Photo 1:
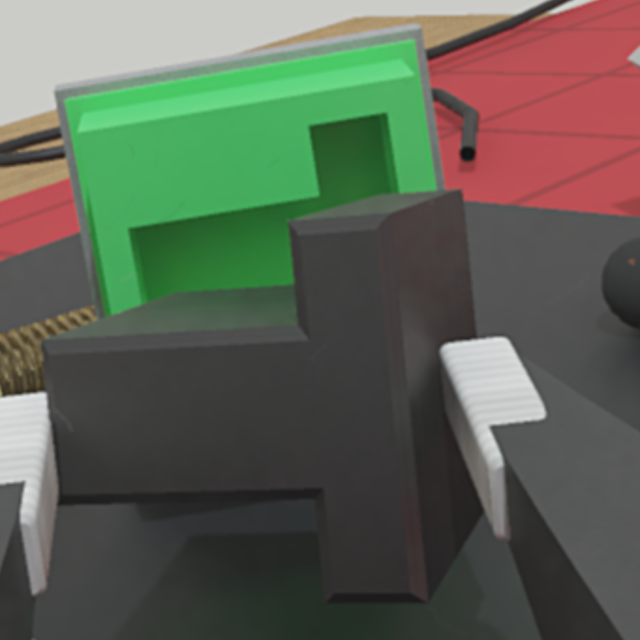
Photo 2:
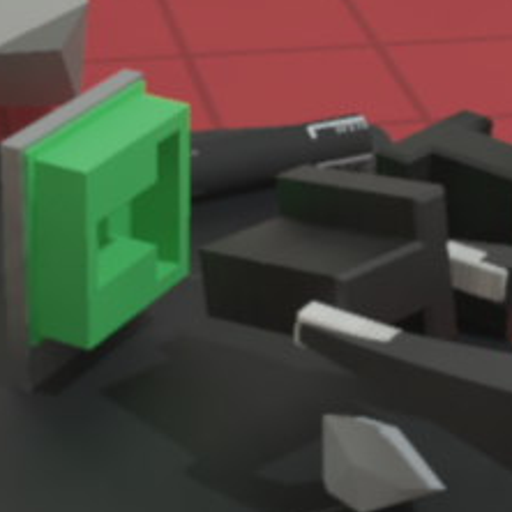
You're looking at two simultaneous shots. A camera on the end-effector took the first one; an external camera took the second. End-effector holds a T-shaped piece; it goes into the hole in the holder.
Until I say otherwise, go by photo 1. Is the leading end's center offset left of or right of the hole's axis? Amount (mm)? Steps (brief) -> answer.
Leading end at (328, 349), hole at (272, 266)
Gap along the axis ≈ 26.1 mm
Pushed straight in, it lands at (309, 282)
Its miss has a component of 32.6 px right
Scale that way ≈ 8.16 px/mm
Offset = 32.6 / 8.16 = 4.0 mm
Answer: right, 4.0 mm
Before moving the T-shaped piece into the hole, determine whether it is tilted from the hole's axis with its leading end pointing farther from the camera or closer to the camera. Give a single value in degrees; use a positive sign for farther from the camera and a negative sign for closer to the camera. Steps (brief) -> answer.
Leading end at (328, 349)
30 mm back along its center line: (253, 396)
If it were straight, that would be at (356, 453)
The difference has a component of 71.3 px closer to the camera
At about 10.38 px/mm, that's 71.3 / 10.38 = 6.9 mm
Its rear end leans asin(6.9 / 30) = 13° that way, so its leading end points farther from the camera
Answer: +13
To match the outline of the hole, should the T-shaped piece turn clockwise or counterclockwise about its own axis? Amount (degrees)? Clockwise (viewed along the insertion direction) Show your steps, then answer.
Across its leading end, its midline runs from (314, 210) to (341, 488)
Matched to the hole, that would run from (308, 211) to (347, 488)
So it's rolled about 2° clockwise
Answer: counterclockwise, 2°
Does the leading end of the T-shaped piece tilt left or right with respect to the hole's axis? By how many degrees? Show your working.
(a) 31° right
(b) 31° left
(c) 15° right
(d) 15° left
Leading end at (328, 349)
30 mm back along its center line: (253, 396)
If it were straight, that would be at (356, 453)
The difference has a component of 86.7 px left
At about 10.96 px/mm, that's 86.7 / 10.96 = 7.9 mm
Its rear end leans asin(7.9 / 30) = 15° that way, so its leading end points right
Answer: c
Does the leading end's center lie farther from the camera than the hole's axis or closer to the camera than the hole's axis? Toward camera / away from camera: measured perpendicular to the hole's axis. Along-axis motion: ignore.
farther
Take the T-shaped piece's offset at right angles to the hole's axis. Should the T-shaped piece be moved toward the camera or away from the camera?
toward the camera
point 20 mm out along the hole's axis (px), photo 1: (282, 314)
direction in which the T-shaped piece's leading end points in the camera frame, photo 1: [0.32, -0.03, 0.95]
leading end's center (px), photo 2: (255, 258)
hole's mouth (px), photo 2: (139, 225)
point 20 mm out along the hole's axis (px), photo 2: (220, 247)
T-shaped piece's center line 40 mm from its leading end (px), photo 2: (395, 287)
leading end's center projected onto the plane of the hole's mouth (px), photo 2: (150, 230)
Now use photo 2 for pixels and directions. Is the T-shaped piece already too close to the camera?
No
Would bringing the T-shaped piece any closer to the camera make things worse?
No
